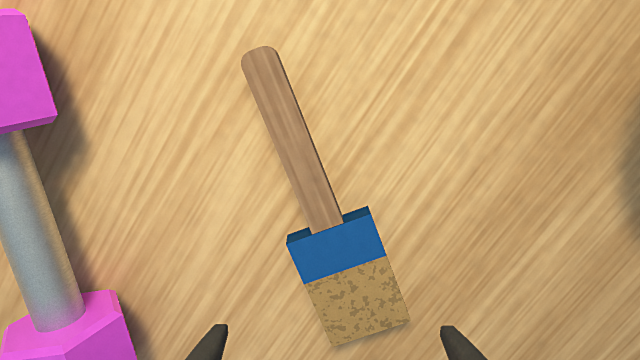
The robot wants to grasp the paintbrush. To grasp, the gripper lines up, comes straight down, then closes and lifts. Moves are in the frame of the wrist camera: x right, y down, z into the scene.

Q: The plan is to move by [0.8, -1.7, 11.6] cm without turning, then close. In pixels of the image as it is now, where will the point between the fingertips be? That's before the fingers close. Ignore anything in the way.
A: [341, 227]

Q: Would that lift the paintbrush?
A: Yes

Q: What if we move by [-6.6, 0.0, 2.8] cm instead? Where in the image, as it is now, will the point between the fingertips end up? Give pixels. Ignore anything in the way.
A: [142, 303]

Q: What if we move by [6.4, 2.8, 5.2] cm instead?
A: [488, 356]
